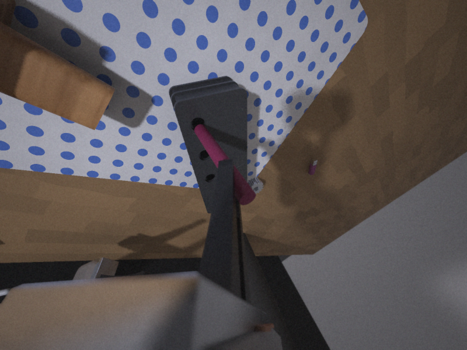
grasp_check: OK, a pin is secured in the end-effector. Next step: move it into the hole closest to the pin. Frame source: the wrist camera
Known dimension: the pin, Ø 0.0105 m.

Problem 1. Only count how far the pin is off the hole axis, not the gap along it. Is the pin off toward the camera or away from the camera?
away from the camera

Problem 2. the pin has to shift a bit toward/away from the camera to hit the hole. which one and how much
toward, 3.2 mm

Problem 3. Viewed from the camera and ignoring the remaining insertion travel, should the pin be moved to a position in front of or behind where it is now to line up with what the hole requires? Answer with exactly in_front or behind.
in_front

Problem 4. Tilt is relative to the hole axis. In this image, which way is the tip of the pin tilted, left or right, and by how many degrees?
Left, 5 degrees

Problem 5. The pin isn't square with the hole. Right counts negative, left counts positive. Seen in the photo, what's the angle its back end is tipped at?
-5°

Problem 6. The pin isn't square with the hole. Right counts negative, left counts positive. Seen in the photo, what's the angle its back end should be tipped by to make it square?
5°
